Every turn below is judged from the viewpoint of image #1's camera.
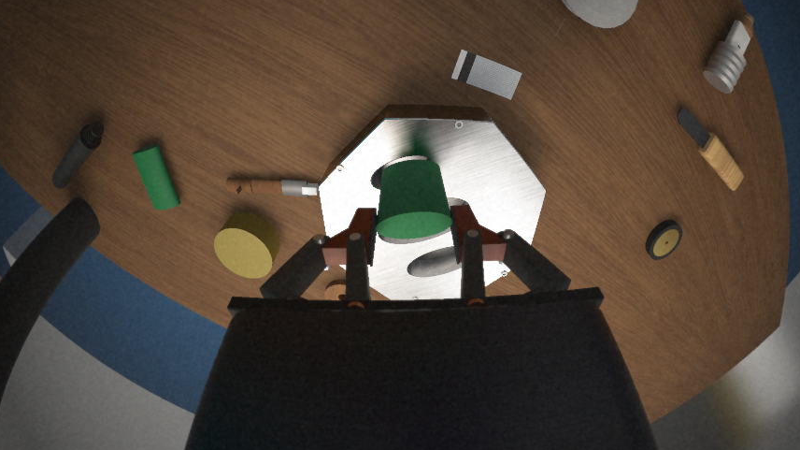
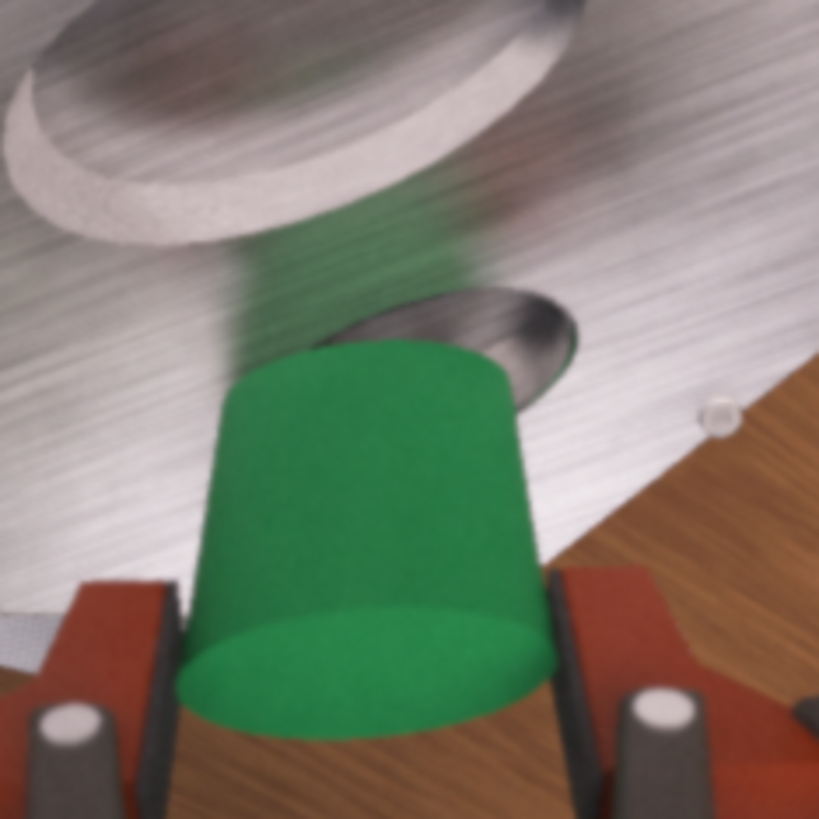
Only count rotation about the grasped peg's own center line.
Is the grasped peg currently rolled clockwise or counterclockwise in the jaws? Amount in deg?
counterclockwise, 5.1°
